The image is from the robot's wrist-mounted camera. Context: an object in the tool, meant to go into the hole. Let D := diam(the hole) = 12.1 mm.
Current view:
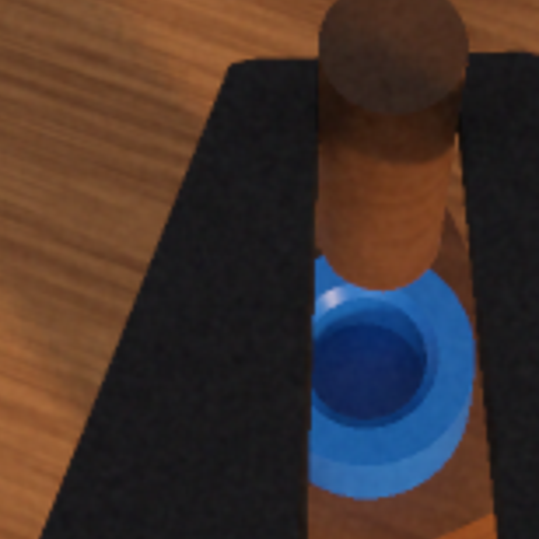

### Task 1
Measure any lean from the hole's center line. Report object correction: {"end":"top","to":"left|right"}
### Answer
{"end":"top","to":"left"}
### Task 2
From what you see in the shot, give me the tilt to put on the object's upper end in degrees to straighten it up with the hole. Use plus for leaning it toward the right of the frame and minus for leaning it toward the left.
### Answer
-2°
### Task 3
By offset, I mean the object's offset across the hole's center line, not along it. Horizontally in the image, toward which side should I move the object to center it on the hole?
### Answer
The left.
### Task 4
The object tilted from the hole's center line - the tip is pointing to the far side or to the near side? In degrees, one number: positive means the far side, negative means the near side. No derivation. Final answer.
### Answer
0
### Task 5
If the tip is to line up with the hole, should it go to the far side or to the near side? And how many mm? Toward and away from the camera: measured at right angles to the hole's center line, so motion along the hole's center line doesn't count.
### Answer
1 mm to the near side
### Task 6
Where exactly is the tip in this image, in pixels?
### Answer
(379, 231)
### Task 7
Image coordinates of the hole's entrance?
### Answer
(364, 354)
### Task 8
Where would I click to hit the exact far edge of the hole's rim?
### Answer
(364, 294)
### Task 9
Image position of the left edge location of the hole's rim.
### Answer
(303, 354)
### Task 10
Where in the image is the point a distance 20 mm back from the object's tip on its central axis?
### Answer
(385, 142)
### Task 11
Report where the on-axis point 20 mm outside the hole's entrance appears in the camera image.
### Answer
(363, 288)
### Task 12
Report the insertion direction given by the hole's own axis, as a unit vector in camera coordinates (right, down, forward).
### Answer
[0.04, 0.52, 0.85]
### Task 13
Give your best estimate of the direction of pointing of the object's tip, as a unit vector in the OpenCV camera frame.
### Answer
[0.01, 0.52, 0.85]
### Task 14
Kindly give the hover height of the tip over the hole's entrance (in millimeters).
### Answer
31
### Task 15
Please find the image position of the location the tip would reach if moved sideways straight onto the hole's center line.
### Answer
(361, 247)
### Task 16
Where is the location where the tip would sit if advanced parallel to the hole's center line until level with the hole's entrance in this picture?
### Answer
(380, 339)
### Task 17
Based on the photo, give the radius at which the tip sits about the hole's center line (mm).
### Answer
2
